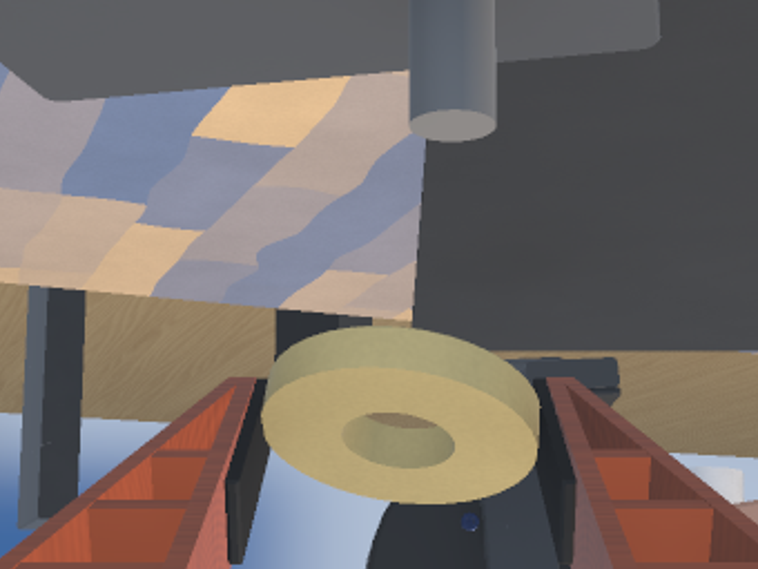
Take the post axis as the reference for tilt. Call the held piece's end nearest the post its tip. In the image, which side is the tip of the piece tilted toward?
Right
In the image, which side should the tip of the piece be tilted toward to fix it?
Left
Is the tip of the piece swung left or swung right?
It's swung right.
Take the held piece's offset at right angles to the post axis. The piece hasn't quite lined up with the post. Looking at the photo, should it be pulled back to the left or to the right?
It should be pulled back to the right.
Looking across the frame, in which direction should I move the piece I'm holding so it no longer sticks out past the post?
To the right.
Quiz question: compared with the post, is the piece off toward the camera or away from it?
Toward it
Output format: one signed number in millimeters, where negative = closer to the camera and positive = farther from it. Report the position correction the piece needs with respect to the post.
3.6
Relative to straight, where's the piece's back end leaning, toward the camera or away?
It's leaning toward the camera.
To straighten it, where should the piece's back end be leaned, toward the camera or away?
It should be leaned away from the camera.
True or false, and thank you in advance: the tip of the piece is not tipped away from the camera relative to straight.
False
